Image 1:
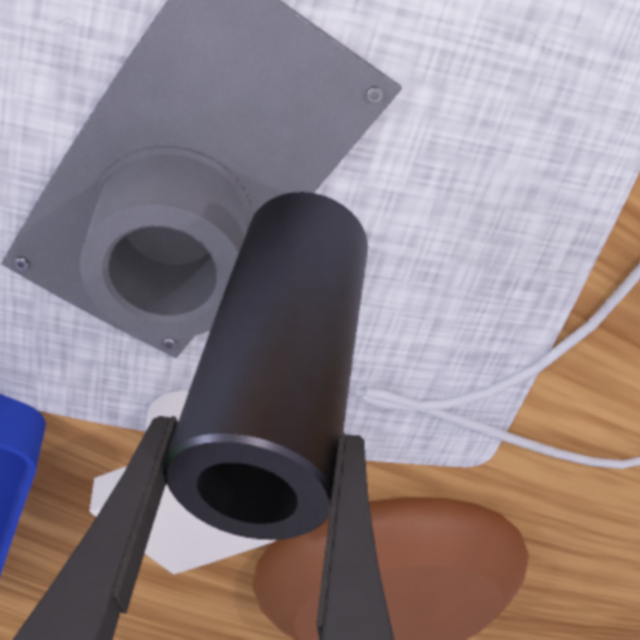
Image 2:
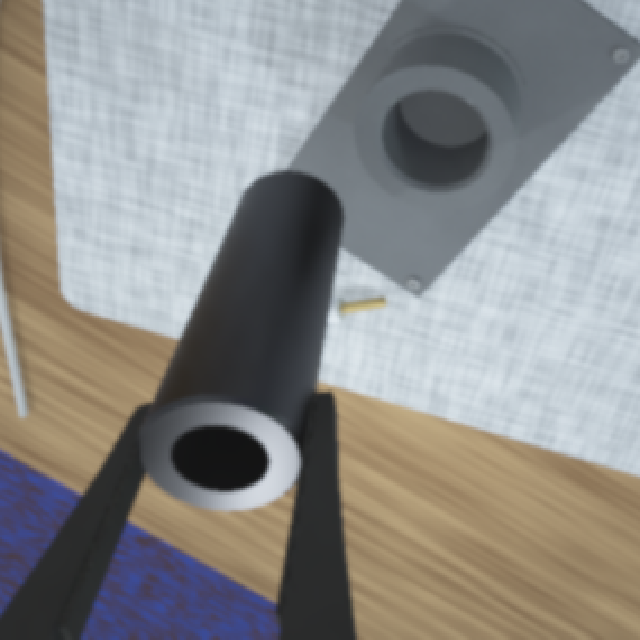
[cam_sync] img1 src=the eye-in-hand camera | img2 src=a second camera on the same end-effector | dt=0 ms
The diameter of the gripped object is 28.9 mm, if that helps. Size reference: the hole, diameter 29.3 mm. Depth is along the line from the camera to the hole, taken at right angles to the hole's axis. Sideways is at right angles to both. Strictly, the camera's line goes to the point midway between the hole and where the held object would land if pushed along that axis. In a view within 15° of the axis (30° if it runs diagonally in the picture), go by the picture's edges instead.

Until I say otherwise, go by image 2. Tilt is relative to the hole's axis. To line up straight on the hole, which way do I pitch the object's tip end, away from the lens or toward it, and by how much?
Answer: Toward the lens, 5°

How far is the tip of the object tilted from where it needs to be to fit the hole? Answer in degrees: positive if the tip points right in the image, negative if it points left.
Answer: -10°

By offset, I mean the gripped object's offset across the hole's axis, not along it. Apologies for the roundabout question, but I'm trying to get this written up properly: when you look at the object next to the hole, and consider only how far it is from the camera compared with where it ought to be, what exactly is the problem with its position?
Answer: It's too far from the camera

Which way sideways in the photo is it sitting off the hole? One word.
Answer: left
